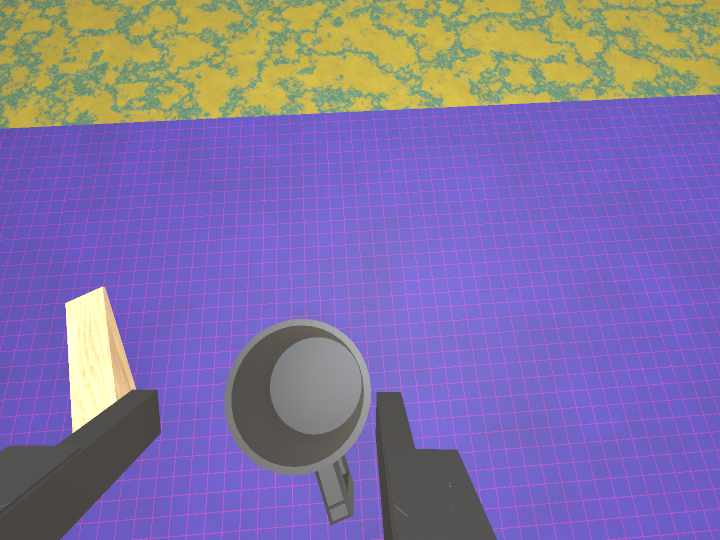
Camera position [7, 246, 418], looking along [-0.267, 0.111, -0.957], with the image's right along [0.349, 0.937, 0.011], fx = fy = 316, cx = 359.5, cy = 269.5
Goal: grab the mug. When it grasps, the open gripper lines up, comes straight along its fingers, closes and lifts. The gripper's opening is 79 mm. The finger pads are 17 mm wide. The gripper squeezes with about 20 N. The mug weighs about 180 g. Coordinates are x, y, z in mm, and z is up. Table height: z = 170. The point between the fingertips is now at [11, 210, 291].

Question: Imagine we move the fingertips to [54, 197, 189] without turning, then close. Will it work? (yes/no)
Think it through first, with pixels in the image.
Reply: Open fingertips: [247, 464] and [371, 465]
Their height above the table: 19 mm
Way in: clear.
The fingers overlap it by 46 mm from their tips.
Width at the pads: 13 mm
Once gripped, the pads press on it head-on.
Weight: about 180 g
Center of mass: [313, 395]
The pads can hold that.
Answer: yes
